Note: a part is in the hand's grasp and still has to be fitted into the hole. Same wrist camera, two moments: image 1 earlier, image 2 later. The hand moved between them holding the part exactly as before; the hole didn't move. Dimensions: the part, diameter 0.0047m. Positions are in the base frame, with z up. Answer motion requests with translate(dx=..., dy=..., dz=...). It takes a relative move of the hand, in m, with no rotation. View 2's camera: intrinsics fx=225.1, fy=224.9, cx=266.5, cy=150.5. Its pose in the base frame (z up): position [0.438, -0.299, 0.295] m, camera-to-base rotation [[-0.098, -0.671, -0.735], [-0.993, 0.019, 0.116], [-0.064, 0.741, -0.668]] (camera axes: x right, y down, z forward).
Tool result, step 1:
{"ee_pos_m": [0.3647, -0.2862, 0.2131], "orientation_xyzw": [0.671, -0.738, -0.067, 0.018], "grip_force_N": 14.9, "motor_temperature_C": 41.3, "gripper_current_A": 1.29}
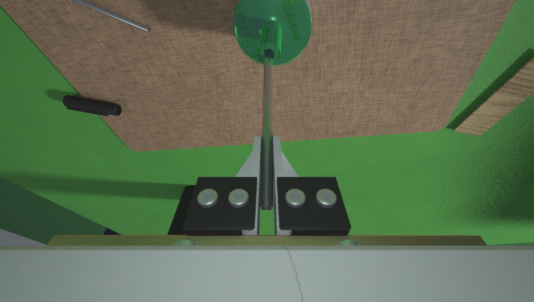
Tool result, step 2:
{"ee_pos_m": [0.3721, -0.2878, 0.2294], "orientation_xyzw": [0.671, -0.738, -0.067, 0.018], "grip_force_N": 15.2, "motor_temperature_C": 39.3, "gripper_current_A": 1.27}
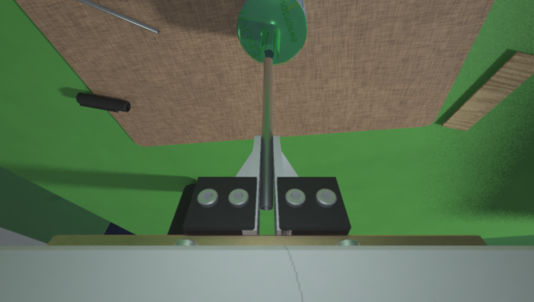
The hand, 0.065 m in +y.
translate(dx=0.0000, dy=0.0650, dz=0.0000)
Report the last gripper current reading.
1.27 A
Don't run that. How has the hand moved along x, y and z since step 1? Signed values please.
[0.0074, -0.0016, 0.0163]
